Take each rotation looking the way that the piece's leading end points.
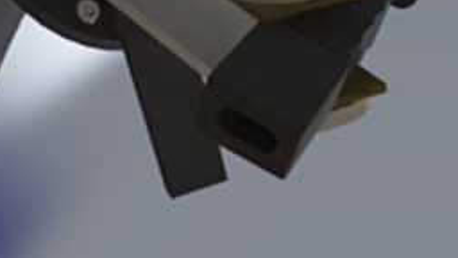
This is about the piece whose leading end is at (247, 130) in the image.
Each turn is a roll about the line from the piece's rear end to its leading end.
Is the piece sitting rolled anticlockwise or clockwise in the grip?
Anticlockwise
